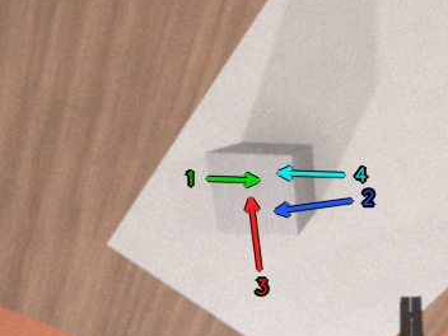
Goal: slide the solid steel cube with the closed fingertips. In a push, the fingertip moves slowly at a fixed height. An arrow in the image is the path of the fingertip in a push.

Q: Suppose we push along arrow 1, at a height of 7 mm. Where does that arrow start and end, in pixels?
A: From (208, 178) to (256, 180)

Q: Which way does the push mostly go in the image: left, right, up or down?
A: right

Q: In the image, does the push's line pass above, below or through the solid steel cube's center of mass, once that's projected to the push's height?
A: Through it

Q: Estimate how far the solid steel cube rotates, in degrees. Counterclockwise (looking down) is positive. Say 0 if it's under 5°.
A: 0
